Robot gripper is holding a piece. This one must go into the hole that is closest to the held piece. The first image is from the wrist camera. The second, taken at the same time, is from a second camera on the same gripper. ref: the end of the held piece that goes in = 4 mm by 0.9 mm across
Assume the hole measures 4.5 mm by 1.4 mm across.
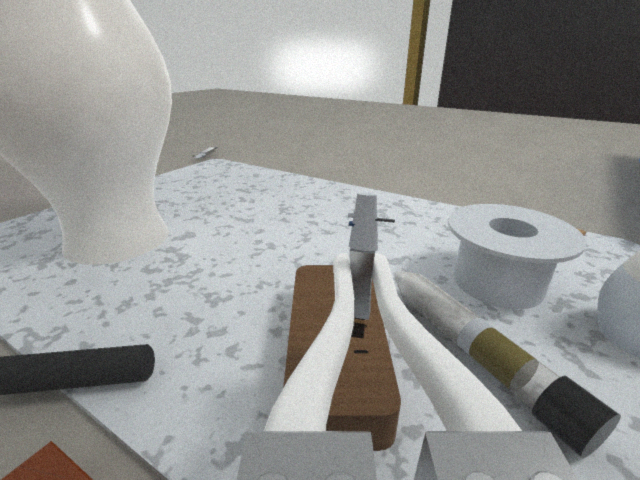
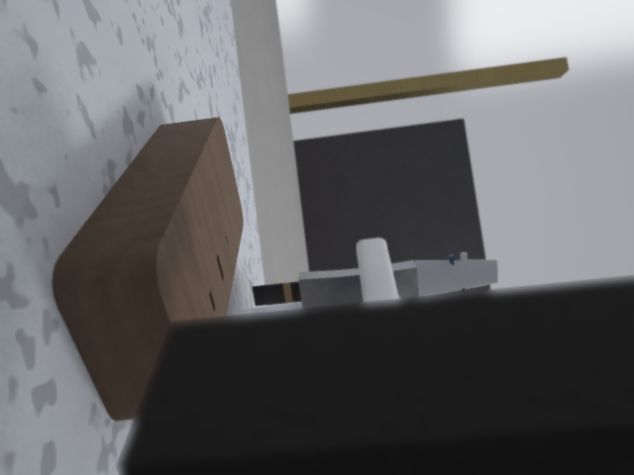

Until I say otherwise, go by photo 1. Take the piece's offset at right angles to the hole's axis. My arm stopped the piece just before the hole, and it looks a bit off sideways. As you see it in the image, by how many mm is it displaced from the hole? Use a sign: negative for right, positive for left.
+1.5 mm
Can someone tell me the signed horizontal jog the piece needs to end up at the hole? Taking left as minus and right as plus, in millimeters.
+1.5 mm
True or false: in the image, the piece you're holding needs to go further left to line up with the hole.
False
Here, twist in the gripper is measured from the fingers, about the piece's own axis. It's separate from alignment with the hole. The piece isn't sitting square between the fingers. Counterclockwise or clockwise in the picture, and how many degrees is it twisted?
Clockwise, 14°
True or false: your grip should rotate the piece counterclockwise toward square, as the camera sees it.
True
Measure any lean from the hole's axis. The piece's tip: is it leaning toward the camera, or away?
away
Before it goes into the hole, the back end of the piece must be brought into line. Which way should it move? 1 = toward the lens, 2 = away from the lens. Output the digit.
2
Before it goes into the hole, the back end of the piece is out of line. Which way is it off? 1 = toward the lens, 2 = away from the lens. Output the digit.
1
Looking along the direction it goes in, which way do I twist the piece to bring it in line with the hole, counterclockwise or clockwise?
Twist it 14° counterclockwise.
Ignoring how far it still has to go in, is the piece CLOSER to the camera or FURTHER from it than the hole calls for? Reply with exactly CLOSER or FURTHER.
CLOSER
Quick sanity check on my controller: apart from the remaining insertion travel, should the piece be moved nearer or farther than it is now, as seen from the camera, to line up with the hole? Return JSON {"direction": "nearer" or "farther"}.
{"direction": "farther"}
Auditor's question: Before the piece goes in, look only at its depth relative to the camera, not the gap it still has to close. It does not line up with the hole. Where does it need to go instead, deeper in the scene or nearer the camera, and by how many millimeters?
Deeper in the scene, 2.9 mm
